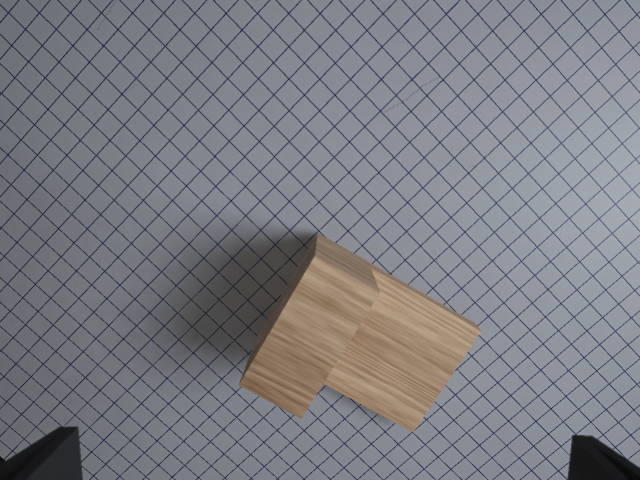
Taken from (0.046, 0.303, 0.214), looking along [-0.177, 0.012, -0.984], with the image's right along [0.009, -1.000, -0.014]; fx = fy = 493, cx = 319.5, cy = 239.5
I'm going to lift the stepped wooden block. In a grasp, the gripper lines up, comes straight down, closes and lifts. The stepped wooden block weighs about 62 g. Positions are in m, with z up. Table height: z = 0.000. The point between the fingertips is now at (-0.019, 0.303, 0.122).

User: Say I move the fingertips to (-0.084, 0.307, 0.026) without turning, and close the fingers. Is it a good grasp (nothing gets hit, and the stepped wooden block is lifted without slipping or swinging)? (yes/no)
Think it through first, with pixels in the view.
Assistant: Open fingertips: (196, 460) and (435, 464)
Their height above the table: 0.026 m
Way in: clear.
Between the pads: nothing. They close 0.015 m short of it.
Answer: no

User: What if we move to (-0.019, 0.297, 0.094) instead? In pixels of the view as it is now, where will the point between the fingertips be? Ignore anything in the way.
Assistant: (349, 403)

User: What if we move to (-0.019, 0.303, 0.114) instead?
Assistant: (323, 448)
